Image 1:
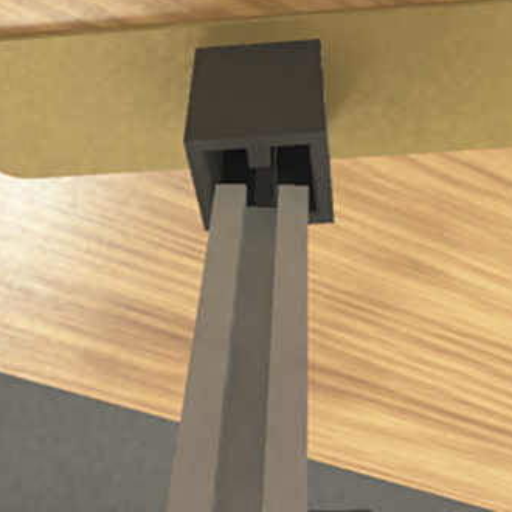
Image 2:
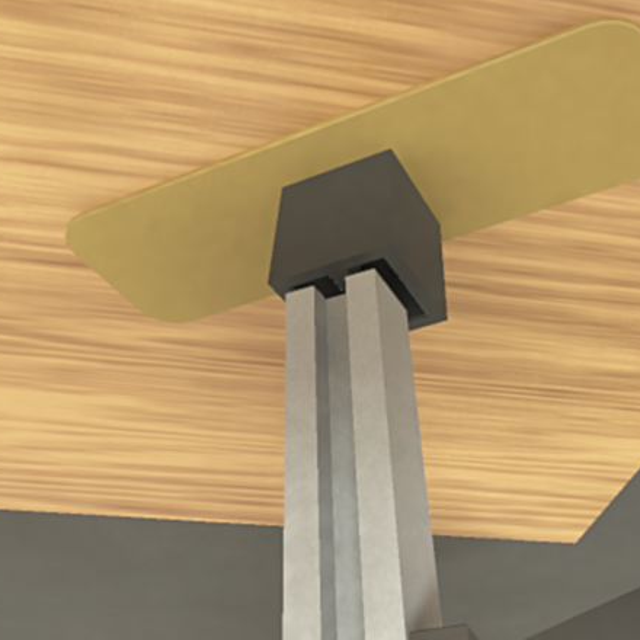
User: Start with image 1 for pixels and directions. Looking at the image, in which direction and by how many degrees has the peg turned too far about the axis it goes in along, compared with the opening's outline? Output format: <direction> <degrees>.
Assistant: clockwise 5
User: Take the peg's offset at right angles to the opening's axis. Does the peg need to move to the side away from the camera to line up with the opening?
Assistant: No
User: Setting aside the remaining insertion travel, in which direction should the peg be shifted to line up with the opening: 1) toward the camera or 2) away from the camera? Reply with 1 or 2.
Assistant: 1
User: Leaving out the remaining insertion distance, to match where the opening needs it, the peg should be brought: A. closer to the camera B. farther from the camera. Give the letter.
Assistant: A
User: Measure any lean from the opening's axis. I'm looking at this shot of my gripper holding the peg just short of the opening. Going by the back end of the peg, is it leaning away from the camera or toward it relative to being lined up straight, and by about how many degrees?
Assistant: Toward the camera, 8°
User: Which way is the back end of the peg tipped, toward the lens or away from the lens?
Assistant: Toward the lens
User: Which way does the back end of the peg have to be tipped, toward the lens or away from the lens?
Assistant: Away from the lens
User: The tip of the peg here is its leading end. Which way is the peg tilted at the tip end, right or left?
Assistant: Right
